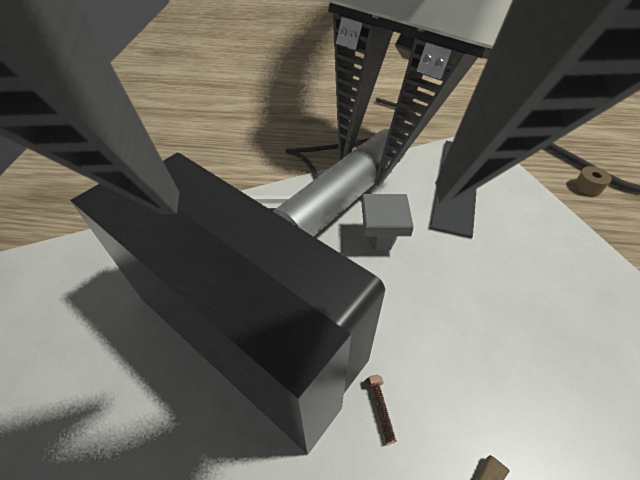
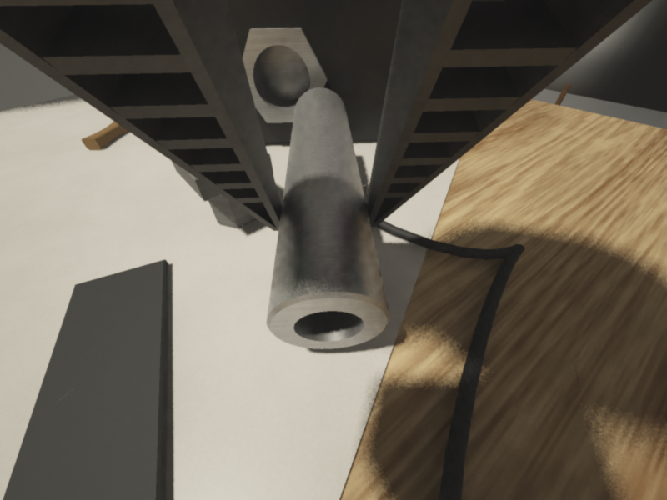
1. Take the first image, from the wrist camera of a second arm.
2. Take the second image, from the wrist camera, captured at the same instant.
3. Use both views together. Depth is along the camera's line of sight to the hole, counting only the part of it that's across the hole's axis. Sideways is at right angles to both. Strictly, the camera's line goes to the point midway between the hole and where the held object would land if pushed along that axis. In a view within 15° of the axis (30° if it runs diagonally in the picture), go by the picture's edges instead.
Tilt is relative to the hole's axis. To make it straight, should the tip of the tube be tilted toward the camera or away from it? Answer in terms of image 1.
The tip should be tilted 3° away from the camera.
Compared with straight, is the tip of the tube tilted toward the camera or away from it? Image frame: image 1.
The tip is tilted 3° toward the camera.
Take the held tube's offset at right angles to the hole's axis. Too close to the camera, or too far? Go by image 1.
Too far.
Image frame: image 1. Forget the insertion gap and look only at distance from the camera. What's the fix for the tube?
Move it toward the camera.
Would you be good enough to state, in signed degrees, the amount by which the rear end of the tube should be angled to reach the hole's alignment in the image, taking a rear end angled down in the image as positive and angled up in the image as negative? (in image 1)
-2°
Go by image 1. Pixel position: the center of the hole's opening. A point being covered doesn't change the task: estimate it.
(285,257)
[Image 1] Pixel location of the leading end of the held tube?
(286,229)
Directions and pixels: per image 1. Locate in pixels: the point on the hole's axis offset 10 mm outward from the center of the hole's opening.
(296,246)
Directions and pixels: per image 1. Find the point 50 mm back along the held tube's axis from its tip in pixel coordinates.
(331,193)
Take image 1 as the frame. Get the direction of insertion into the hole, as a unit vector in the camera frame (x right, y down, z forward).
[-0.63, 0.60, -0.49]
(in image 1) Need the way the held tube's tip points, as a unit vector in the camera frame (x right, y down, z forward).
[-0.63, 0.56, -0.54]
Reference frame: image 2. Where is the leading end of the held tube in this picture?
(320,117)
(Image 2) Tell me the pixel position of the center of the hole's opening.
(282,80)
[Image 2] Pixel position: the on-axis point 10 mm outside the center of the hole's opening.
(280,84)
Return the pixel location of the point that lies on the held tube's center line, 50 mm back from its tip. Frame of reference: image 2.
(322,159)
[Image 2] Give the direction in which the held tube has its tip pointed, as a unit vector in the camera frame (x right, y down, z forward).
[-0.05, -0.75, 0.66]
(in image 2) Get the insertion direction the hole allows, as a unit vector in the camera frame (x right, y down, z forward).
[-0.05, -0.71, 0.70]
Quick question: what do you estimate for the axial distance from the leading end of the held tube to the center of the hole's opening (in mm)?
25 mm
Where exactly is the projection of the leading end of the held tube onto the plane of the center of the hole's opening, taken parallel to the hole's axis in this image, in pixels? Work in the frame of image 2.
(320,104)
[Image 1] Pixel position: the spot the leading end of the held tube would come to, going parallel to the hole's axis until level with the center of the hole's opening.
(260,252)
